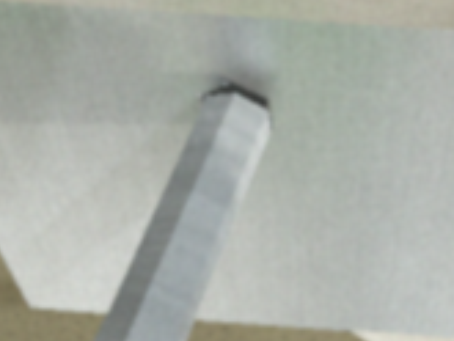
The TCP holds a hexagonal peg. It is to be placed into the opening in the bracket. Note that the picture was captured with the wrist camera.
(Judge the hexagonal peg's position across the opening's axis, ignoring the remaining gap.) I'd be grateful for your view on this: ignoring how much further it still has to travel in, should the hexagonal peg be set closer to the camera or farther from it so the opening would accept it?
farther
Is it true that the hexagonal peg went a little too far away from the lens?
No
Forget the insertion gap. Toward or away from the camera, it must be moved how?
Away from the camera
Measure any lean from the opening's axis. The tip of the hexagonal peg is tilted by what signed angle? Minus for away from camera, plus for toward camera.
+16°
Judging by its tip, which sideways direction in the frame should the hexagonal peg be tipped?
Left
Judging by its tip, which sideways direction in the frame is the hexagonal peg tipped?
Right
